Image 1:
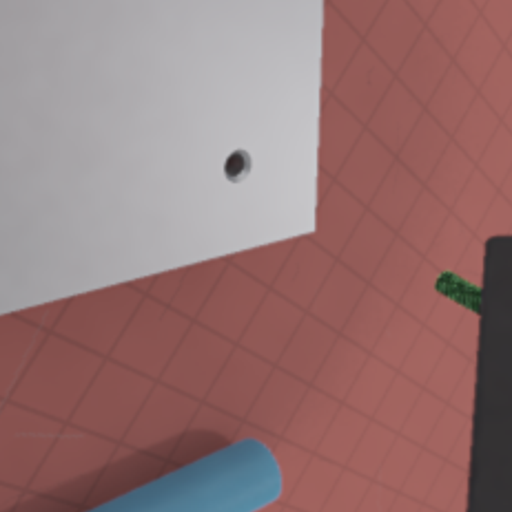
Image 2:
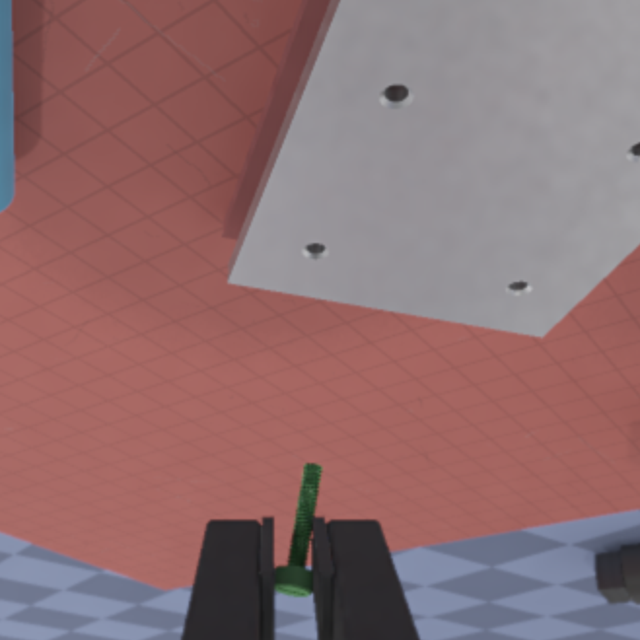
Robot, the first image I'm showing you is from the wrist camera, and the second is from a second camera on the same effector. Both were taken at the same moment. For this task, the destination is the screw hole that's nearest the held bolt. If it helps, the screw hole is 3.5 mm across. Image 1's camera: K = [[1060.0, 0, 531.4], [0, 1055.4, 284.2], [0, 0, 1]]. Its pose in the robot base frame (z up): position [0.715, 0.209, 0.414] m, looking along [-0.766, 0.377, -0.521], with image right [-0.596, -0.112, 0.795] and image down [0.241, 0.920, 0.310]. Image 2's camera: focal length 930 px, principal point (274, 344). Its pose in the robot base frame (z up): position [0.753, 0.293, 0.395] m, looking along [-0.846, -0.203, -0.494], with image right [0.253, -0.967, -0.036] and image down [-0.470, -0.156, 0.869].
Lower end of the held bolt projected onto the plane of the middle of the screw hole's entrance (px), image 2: (317, 231)
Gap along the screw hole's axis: 43.9 mm
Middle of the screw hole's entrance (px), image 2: (315, 251)

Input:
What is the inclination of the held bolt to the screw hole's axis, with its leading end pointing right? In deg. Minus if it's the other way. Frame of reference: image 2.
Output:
8

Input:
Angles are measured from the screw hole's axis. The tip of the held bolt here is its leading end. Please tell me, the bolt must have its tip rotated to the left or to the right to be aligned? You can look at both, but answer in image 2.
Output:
To the left.
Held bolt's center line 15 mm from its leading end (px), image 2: (297, 562)
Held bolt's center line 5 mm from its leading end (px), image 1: (475, 299)
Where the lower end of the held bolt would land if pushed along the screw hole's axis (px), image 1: (203, 183)

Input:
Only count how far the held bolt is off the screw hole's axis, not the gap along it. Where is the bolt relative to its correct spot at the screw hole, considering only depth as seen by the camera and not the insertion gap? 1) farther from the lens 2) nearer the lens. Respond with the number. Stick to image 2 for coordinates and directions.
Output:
2

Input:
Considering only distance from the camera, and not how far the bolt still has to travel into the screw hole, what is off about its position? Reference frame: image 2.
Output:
It is too close to the camera
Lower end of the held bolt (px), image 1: (442, 280)
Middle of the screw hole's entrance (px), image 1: (237, 166)
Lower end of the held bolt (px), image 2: (313, 466)
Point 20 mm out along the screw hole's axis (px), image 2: (313, 348)

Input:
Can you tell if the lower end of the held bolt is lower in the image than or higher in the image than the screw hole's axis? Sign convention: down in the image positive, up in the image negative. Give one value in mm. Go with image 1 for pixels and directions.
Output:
4.0

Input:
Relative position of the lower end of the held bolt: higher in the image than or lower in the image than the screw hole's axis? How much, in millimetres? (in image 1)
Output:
Lower, 4.0 mm
